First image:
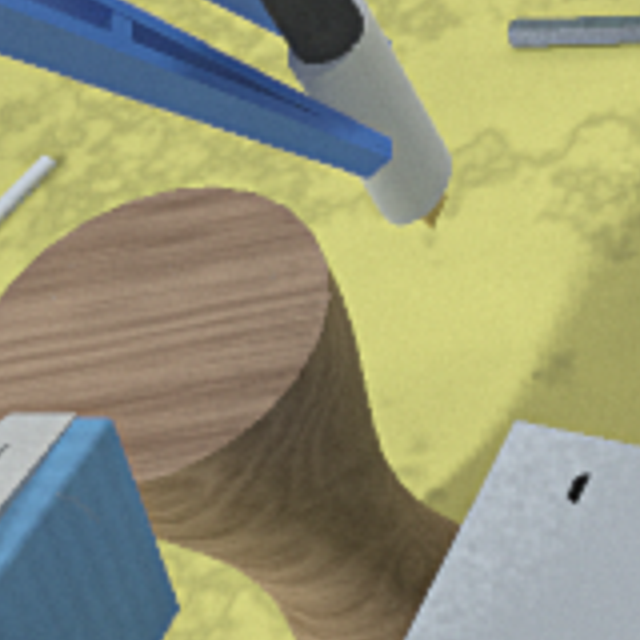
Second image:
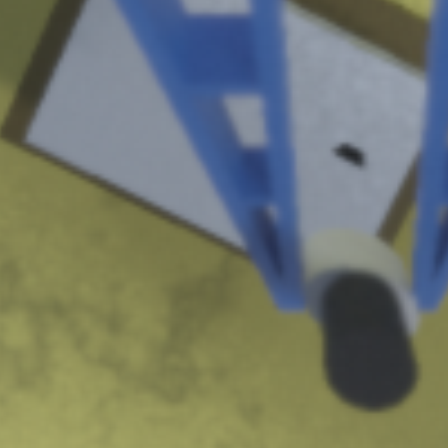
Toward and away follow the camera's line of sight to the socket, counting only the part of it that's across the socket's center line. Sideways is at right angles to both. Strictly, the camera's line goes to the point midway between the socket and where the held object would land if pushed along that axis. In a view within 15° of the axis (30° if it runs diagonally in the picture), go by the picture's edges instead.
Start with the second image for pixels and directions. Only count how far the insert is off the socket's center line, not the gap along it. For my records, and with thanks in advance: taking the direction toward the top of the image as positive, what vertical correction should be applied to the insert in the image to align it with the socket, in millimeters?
+3.4 mm

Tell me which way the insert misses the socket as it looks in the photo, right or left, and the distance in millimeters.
Left, 1.8 millimeters

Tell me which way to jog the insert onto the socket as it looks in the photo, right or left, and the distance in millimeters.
Right, 1.8 millimeters
